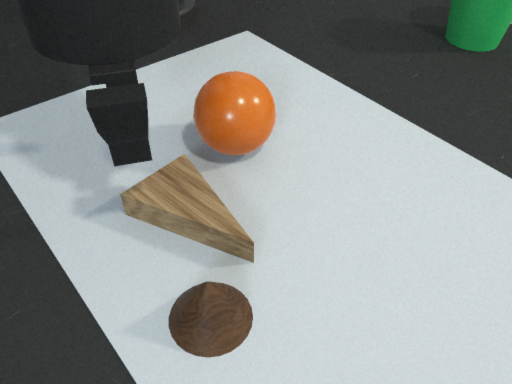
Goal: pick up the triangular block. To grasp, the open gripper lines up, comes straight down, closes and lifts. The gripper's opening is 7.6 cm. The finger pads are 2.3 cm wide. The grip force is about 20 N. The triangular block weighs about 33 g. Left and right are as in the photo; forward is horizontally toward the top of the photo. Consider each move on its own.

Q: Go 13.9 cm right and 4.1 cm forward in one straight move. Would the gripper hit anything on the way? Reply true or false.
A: true

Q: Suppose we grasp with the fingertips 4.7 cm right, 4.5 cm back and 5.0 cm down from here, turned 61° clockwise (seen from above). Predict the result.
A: It's held firmly, and lifts cleanly.

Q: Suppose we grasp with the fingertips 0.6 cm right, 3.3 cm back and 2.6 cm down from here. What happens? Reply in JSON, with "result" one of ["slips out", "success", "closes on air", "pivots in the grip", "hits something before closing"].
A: {"result": "closes on air"}

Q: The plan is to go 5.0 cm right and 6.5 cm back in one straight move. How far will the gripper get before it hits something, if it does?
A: All the way

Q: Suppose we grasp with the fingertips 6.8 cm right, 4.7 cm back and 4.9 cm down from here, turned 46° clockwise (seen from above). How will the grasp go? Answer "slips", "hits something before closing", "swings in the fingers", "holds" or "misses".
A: holds

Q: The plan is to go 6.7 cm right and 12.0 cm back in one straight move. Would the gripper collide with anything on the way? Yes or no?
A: No
